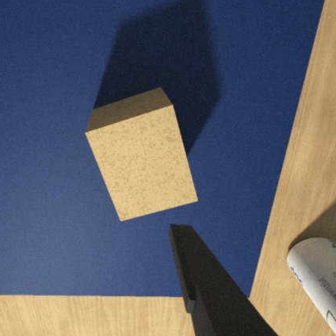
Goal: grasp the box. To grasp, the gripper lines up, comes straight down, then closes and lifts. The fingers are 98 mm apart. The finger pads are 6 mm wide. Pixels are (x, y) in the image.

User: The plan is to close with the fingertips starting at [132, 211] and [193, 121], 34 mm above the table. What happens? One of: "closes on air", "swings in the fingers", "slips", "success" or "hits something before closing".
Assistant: slips
